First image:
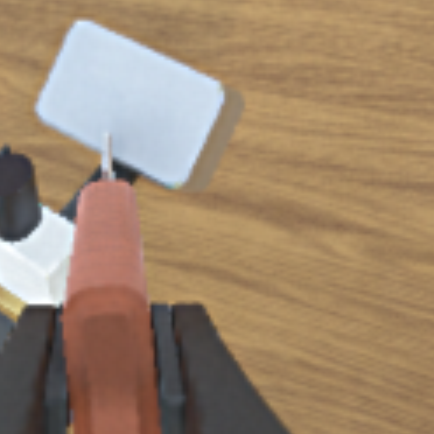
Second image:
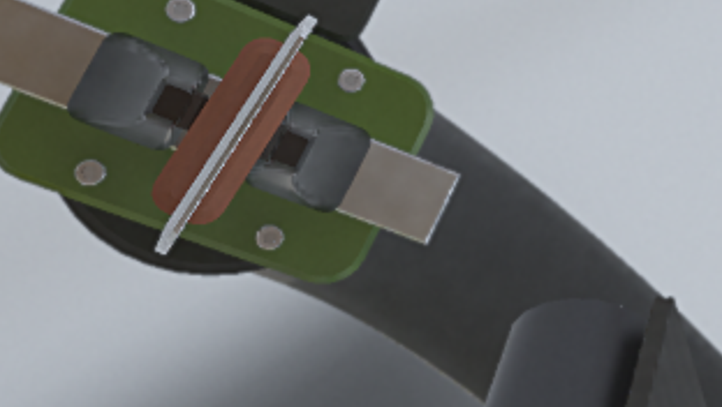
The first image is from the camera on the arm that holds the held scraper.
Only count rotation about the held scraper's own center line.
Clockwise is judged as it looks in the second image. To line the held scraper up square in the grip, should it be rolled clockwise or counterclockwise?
Counterclockwise

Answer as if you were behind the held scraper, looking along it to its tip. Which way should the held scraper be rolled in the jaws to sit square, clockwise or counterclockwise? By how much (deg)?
5° clockwise

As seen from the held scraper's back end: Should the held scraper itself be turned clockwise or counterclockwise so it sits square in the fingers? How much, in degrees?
5° clockwise

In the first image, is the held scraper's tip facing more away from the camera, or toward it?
Away
